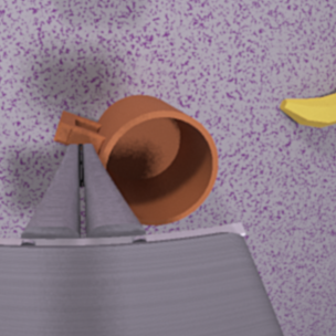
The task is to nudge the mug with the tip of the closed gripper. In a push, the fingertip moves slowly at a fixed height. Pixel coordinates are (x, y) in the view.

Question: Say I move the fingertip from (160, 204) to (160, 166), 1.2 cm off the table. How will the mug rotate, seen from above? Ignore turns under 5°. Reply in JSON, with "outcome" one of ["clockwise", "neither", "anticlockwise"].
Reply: {"outcome": "anticlockwise"}
